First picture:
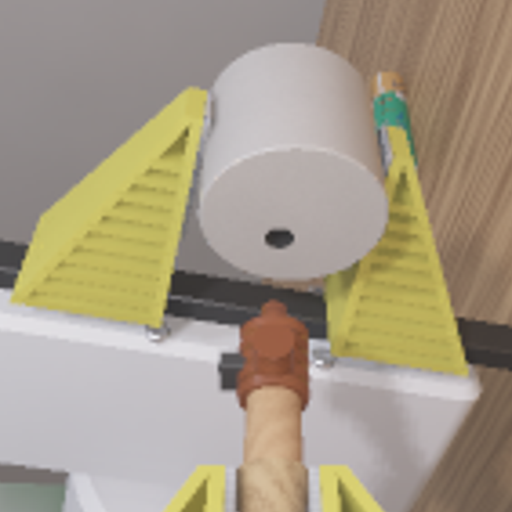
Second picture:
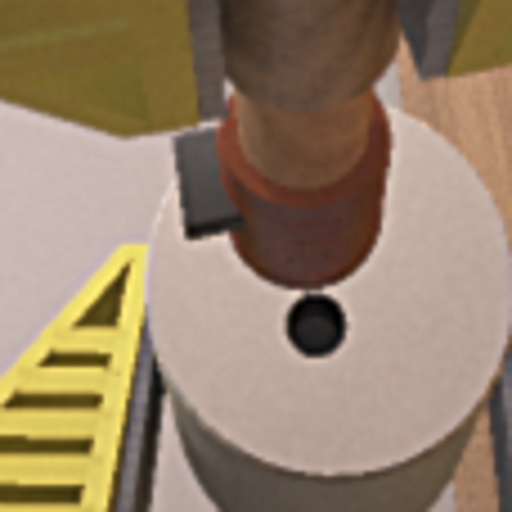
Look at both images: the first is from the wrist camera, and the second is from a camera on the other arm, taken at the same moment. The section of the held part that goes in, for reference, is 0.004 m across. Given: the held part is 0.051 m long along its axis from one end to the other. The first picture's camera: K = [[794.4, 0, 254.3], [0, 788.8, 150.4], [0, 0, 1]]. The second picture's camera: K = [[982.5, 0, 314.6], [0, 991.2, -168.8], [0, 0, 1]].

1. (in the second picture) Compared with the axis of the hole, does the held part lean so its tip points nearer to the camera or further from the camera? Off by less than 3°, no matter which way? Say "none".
none
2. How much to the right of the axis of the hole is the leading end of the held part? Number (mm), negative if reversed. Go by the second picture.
-1
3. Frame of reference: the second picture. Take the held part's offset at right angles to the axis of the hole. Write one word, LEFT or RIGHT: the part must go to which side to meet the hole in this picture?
RIGHT
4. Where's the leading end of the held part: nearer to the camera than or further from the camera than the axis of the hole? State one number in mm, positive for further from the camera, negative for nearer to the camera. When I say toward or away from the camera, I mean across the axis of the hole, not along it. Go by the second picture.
0
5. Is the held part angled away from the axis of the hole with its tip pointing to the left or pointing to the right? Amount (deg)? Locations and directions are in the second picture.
right, 1°
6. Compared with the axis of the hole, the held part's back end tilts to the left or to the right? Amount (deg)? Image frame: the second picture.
left, 1°
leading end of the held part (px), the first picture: (274, 309)
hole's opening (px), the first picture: (279, 238)
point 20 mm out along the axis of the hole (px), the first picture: (281, 335)
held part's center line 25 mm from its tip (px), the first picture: (273, 463)
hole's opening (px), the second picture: (316, 324)
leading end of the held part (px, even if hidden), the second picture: (304, 239)
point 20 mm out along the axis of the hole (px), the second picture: (321, 215)
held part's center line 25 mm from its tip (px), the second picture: (303, 40)
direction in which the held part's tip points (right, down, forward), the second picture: [-0.01, 0.70, 0.71]
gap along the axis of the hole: 15 mm
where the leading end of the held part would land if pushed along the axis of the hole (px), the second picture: (302, 321)
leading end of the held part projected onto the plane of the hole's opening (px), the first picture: (273, 236)
